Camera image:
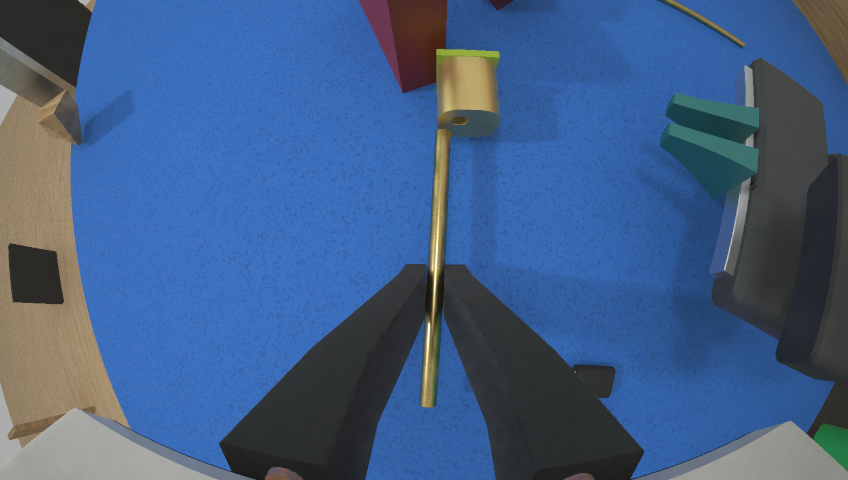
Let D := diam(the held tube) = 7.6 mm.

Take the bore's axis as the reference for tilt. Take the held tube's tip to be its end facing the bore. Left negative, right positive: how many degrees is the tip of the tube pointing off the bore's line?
2°
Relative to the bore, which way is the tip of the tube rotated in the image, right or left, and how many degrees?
Right, 2 degrees
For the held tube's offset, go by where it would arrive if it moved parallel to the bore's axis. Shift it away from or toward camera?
Toward
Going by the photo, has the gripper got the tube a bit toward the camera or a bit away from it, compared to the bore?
A bit away from the camera, 7 mm.
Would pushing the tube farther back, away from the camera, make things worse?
Yes
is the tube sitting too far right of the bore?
no
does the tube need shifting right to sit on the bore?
yes
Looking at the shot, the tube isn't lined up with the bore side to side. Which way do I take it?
Right
